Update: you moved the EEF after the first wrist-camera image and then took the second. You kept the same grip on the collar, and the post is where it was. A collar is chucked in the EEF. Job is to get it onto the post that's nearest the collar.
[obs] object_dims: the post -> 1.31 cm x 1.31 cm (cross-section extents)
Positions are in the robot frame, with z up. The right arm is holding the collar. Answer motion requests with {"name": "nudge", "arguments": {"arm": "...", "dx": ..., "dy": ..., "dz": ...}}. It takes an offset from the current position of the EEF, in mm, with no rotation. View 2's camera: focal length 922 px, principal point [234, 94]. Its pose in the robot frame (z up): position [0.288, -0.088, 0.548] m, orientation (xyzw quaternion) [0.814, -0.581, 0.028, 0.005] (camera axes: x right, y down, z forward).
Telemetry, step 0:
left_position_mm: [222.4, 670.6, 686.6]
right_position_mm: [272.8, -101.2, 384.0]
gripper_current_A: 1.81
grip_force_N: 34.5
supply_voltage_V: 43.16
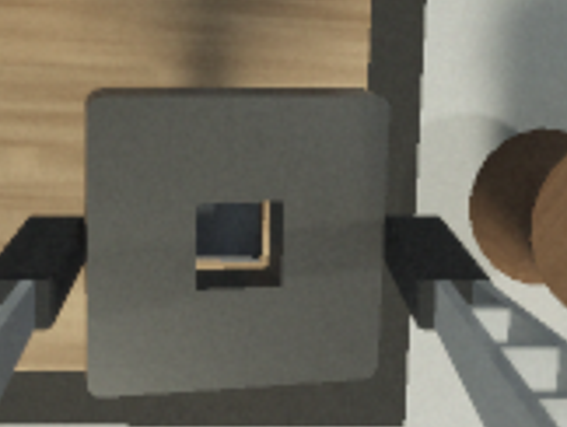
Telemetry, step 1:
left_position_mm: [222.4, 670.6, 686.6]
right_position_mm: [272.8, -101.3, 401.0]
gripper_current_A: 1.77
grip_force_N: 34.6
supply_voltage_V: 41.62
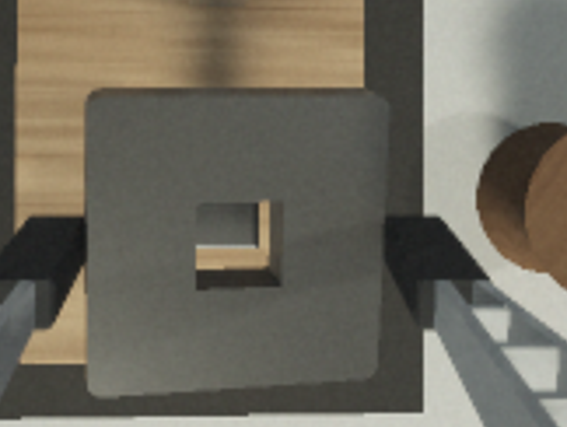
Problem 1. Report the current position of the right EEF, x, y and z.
[272.8, -101.3, 401.0]

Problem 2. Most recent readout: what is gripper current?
1.77 A
